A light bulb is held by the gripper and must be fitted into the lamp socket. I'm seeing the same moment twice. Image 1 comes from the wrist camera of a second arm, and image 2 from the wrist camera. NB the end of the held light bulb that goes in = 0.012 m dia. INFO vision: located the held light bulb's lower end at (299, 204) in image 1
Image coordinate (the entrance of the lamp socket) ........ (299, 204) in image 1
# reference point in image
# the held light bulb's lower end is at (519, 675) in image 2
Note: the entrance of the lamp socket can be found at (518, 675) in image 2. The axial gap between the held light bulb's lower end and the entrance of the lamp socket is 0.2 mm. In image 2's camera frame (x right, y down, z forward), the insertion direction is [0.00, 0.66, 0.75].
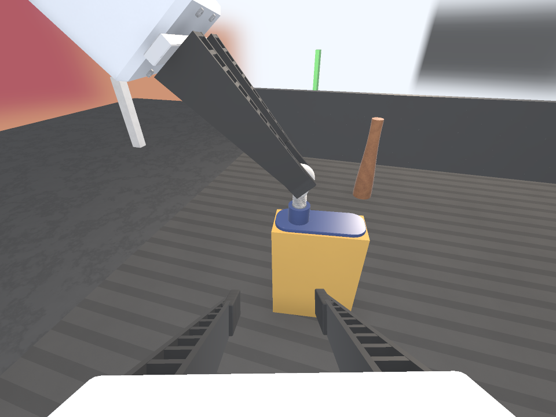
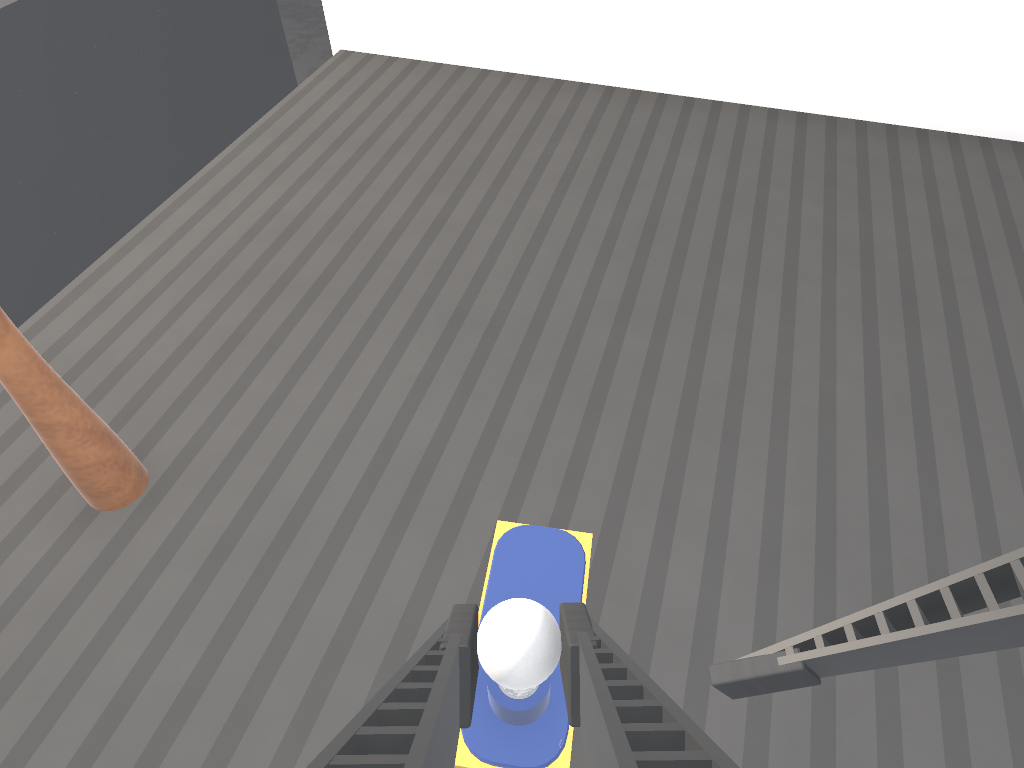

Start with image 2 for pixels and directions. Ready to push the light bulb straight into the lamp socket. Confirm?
Yes. It's lined up and straight, so slide it straight in.
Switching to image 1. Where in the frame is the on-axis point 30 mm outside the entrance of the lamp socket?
(301, 172)
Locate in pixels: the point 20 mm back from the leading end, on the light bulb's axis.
(300, 184)
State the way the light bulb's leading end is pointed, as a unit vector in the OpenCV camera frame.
[0.00, 0.83, 0.56]
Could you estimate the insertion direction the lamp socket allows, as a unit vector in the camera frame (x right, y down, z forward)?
[0.00, 0.83, 0.56]
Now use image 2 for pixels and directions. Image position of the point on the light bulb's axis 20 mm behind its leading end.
(519, 650)
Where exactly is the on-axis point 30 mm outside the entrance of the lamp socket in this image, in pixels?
(518, 636)
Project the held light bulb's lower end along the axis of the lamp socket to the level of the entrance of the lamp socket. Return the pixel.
(519, 676)
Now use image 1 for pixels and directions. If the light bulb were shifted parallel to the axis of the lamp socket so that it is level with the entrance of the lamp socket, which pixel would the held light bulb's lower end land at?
(299, 205)
